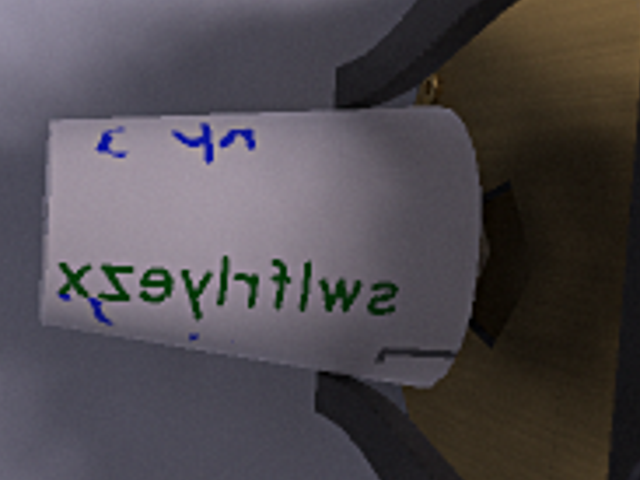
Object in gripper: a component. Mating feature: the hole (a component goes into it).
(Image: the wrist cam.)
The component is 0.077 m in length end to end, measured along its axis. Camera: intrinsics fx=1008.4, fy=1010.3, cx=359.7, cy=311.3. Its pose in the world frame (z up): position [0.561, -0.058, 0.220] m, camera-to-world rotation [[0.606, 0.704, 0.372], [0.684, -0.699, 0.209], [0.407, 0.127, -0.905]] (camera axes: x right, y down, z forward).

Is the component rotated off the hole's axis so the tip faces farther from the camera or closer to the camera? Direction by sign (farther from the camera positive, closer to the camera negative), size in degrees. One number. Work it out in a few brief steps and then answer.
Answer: If it were straight, the component would be seen about 60° from end-on
It's seen about 66° from end-on
Its rear end leans 66 - 60 = 6° farther from the camera, so its tip points closer to the camera
Answer: -6
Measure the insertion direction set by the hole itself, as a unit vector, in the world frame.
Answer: [0.74, 0.68, 0.00]
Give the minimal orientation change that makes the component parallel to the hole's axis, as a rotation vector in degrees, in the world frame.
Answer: [-4, 4, -1]
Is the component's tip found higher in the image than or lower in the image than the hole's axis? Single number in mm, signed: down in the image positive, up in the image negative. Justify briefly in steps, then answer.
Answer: Tip at x=458, y=250, hole at x=486, y=262
Gap along the axis ≈ 6.1 mm
Pushed straight in, it lands at x=485, y=252
Its miss has a component of 10.4 px up in the image
Scale that way ≈ 5.1 px/mm
Offset = 10.4 / 5.1 = 2.0 mm
Answer: -2.0
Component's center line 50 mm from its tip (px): x=202, y=233
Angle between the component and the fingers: 90°
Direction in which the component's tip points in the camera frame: [0.95, 0.04, 0.32]
